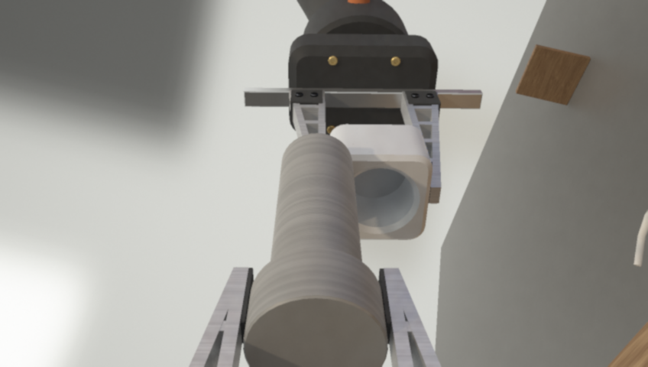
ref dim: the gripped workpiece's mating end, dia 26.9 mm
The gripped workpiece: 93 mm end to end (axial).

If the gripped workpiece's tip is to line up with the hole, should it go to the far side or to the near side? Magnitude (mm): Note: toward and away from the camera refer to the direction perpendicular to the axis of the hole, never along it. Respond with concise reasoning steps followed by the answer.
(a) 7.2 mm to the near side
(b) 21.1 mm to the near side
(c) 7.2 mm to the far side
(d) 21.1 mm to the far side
Tip at (317, 162), hole at (379, 201)
Gap along the axis ≈ 1.5 mm
Pushed straight in, it lands at (317, 160)
Its miss has a component of 45.9 px to the near side
Scale that way ≈ 2.18 px/mm
Offset = 45.9 / 2.18 = 21.1 mm
Final answer: d

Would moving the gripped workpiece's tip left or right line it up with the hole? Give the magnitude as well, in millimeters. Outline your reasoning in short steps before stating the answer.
Tip at (317, 162), hole at (379, 201)
Gap along the axis ≈ 1.5 mm
Pushed straight in, it lands at (317, 160)
Its miss has a component of 58.6 px left
Scale that way ≈ 2.56 px/mm
Offset = 58.6 / 2.56 = 22.9 mm
Final answer: 22.9 mm right

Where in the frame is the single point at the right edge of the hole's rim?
(414, 198)

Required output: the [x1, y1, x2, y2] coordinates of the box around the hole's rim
[344, 171, 414, 229]

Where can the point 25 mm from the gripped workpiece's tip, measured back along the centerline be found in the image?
(316, 198)

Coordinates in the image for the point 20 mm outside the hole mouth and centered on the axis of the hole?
(384, 231)

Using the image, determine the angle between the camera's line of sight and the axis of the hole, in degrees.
34

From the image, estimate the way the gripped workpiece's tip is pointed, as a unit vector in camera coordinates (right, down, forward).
[-0.01, -0.52, 0.85]
